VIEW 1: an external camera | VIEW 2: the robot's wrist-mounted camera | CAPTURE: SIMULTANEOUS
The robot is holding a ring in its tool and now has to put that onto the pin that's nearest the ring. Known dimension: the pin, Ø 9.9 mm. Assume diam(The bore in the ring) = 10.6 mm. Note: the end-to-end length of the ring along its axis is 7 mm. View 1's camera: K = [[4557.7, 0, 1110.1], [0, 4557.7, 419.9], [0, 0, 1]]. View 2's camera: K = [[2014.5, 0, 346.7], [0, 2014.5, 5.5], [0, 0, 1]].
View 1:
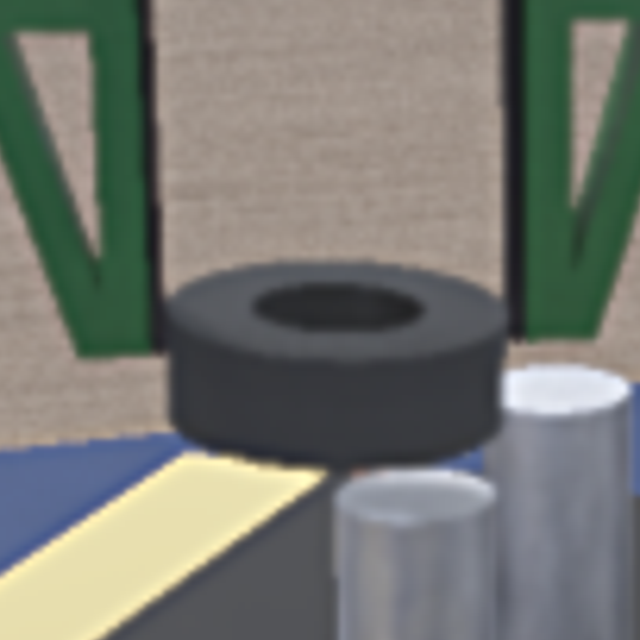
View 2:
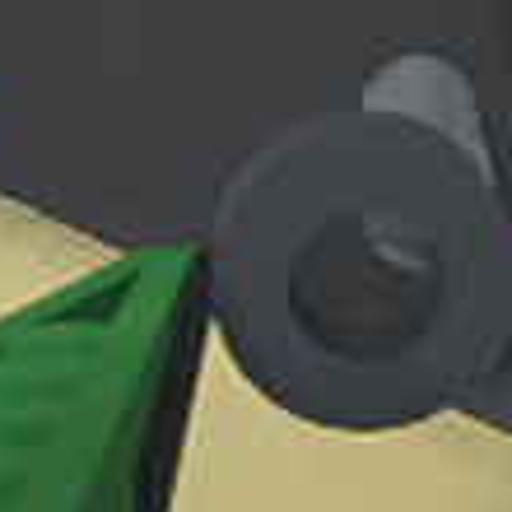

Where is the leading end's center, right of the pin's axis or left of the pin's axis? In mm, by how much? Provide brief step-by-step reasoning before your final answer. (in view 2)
Leading end at (361, 252), pin at (428, 206)
Gap along the axis ≈ 5.7 mm
Pushed straight on, it lands at (362, 227)
Its miss has a component of 67.1 px left
Scale that way ≈ 13.84 px/mm
Offset = 67.1 / 13.84 = 4.8 mm
Answer: left, 4.8 mm

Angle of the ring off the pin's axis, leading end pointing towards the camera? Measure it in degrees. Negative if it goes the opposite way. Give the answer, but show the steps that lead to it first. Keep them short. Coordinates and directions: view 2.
If it were straight, the ring would be seen about 18° from end-on
It's seen about 18° from end-on
Its back end leans 18 - 18 = 0°
Answer: 0

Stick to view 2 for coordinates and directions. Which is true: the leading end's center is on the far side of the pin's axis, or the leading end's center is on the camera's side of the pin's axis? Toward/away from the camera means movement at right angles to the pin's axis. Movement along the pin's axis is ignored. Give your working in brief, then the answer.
View 2: leading end at (361, 252), pin at (428, 206)
View 1: leading end at (335, 419), pin at (415, 495)
Let g be the gap along the axis, d the offset away from view 2's camera, and s the offset to the right in view 2
s ≈ -4.8 mm
In view 2 it looks 2.7 mm out along the axis: 0.29 g + 0.96 d + 0.06 s = 2.7
In view 1 it looks 4.8 mm out along the axis: 0.94 g - 0.34 d + 0.03 s = 4.8
Solving: g = 5.8 mm, d = 1.4 mm
Answer: far side
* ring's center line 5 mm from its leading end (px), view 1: (337, 342)
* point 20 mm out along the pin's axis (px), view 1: (408, 188)
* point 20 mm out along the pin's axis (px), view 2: (437, 298)
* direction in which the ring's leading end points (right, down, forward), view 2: [-0.03, -0.19, 0.98]
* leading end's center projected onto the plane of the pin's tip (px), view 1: (338, 507)

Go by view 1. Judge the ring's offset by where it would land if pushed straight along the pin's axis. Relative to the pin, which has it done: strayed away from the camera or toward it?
toward

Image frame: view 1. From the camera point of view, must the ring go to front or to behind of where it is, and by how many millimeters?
To behind, 1.7 mm
